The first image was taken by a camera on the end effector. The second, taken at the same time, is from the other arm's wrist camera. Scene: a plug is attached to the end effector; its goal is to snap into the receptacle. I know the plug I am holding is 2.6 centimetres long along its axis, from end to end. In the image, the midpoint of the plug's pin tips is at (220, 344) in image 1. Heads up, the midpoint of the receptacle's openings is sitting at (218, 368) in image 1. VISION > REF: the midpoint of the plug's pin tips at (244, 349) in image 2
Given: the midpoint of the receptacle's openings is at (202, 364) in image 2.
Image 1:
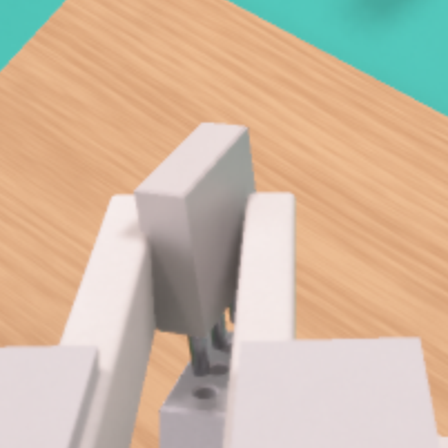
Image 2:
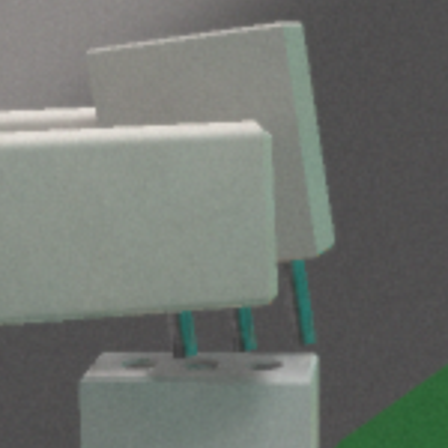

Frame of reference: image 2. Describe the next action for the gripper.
Tilt the plug's tail end 8 degrees to the right and 5 degrees toward the viewer, pivoting on its leading end. Turn it 9 degrees anticlockwise, as seen from its tail end. Shift the plug 3 mm to the left. Then slide it straight in.
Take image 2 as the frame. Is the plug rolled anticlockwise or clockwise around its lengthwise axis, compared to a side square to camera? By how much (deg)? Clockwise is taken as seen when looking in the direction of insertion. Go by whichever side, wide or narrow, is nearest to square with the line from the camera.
clockwise, 18 degrees
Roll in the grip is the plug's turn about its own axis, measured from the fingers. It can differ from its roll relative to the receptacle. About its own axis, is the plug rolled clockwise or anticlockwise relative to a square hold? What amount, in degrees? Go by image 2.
clockwise, 22 degrees
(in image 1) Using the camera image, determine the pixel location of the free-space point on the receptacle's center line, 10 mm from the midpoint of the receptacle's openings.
(217, 291)
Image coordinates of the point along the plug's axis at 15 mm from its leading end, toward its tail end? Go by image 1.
(205, 238)
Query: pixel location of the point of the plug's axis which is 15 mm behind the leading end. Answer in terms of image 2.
(216, 169)
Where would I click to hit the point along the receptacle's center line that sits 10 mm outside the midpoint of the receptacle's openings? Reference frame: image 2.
(200, 244)
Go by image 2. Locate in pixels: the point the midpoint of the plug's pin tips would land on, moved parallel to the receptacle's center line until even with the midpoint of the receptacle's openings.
(244, 362)
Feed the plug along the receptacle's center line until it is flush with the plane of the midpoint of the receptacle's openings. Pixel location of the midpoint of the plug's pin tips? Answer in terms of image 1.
(220, 352)
